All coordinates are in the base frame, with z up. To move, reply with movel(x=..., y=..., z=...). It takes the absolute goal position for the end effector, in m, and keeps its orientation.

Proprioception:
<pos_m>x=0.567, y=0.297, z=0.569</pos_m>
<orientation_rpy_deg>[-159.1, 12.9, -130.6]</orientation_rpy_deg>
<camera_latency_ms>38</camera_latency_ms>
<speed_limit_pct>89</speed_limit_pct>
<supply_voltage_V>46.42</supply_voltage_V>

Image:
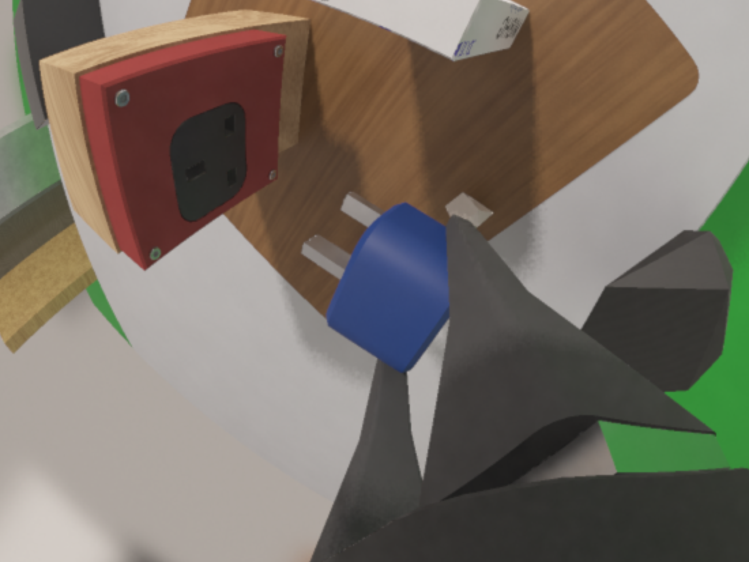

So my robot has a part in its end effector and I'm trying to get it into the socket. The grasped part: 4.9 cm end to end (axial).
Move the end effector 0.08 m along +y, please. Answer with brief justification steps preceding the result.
Now at x=0.567, y=0.297, z=0.569
Move by x=0.000, y=0.080, z=0.000
x: 0.567 + 0.000 = 0.567
y: 0.297 + 0.080 = 0.377
z: 0.569 + 0.000 = 0.569
Answer: movel(x=0.567, y=0.377, z=0.569)
